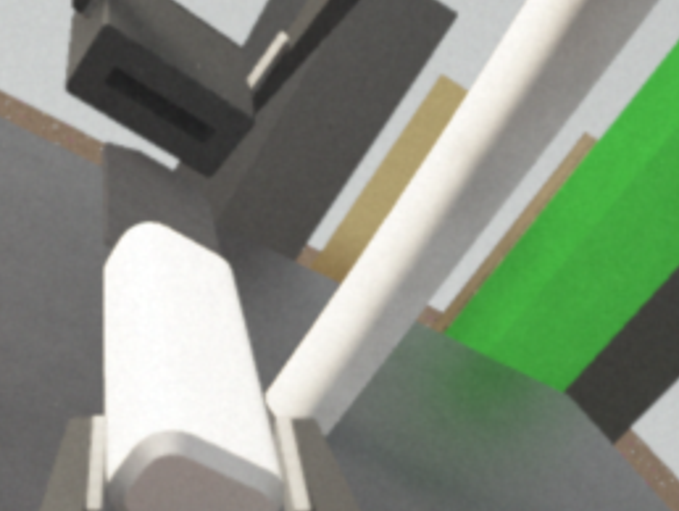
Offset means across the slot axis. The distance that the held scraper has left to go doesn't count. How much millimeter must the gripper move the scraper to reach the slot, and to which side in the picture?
1.9 mm to the right
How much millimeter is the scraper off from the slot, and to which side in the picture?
1.9 mm to the left
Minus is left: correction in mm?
1.9 mm
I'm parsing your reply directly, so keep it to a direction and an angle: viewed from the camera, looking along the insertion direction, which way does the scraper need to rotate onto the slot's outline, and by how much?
clockwise 2°
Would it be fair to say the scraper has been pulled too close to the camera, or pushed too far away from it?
pushed
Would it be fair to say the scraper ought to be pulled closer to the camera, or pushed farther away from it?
pulled
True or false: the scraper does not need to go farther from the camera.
True
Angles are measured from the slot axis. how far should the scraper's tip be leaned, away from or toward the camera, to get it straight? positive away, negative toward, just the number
-11°
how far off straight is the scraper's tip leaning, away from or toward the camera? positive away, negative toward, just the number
+11°
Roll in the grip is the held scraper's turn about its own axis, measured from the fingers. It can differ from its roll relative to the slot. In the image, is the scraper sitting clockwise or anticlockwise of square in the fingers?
clockwise
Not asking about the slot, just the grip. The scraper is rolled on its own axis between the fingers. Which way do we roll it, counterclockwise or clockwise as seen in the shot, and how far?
Counterclockwise, 32°
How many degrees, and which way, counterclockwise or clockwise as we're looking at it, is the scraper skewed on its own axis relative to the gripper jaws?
32 degrees clockwise
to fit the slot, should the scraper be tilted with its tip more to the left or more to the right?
right
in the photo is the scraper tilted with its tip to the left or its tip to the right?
left
